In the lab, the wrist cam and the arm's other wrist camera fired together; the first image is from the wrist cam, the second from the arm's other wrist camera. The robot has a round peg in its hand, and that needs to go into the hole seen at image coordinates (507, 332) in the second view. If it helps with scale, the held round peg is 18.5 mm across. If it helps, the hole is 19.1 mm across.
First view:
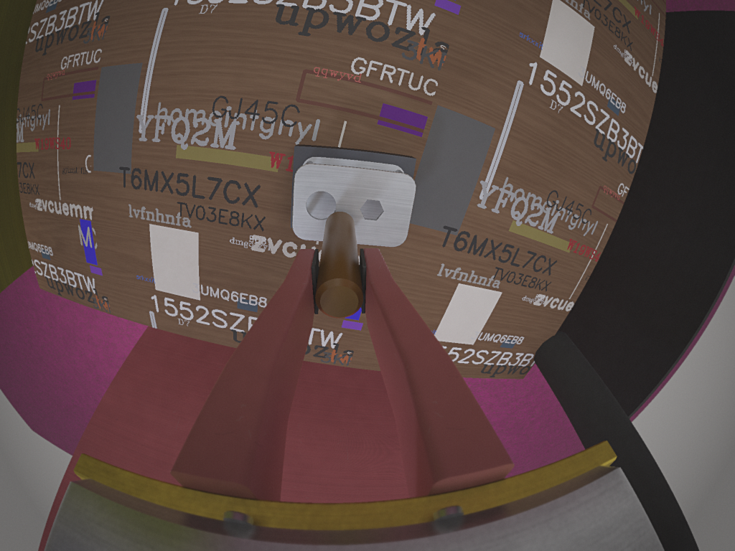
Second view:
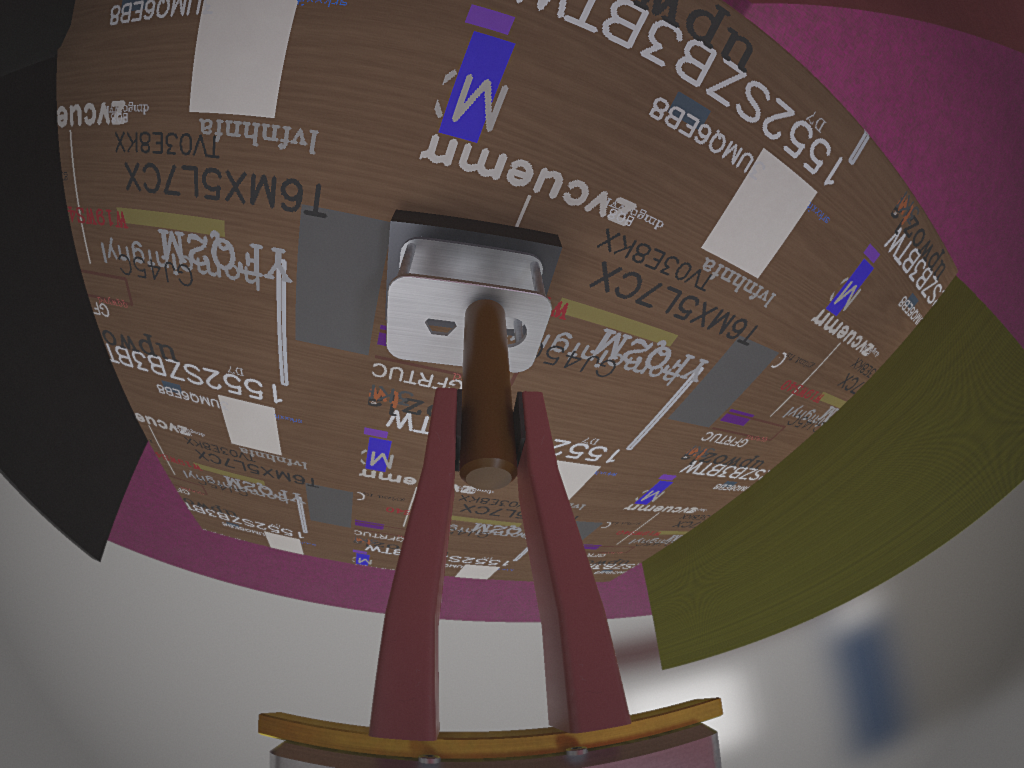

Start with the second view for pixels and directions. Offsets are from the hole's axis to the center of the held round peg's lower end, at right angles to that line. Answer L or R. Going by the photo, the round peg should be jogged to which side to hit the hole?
R
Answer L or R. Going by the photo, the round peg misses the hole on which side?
L
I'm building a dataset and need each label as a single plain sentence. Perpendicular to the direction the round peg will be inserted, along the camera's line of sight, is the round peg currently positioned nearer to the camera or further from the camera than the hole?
It is positioned nearer to the camera.
